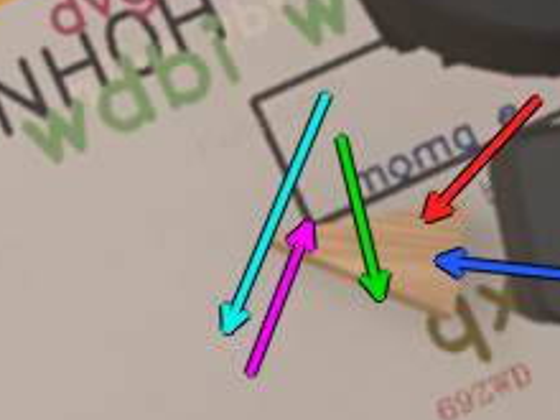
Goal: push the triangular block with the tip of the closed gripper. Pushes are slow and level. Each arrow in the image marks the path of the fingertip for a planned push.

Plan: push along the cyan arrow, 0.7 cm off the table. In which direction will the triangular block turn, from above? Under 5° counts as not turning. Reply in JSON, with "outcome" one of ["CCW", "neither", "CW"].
{"outcome": "CCW"}

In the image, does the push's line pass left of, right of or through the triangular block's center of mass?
Left of it

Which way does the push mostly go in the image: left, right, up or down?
down

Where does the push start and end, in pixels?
From [325, 96] to [227, 329]
